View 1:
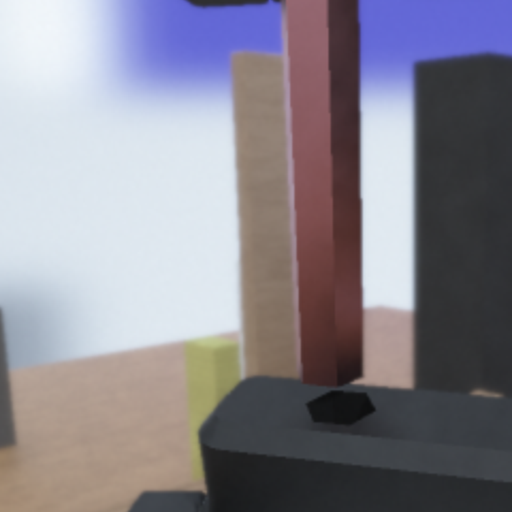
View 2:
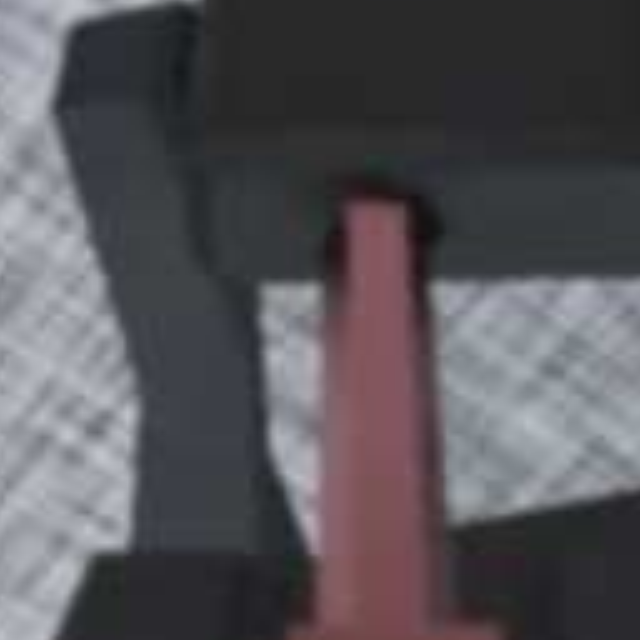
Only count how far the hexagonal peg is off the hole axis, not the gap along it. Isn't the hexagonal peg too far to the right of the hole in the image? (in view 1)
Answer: No
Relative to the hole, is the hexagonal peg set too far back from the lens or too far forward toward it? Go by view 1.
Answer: Too far back from the lens, 2 mm.
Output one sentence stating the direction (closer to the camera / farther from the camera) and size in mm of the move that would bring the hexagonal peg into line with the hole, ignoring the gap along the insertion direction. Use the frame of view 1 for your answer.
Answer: Move it 2 mm closer to the camera.
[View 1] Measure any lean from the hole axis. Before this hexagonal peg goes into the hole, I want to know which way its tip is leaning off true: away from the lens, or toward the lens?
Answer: Toward the lens
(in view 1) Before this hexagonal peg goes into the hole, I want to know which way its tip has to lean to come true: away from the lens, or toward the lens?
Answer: Away from the lens
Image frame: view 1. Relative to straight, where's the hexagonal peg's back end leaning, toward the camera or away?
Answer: It's leaning away from the camera.
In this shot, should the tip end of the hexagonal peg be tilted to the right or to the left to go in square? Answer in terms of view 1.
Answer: It should be tilted to the right.
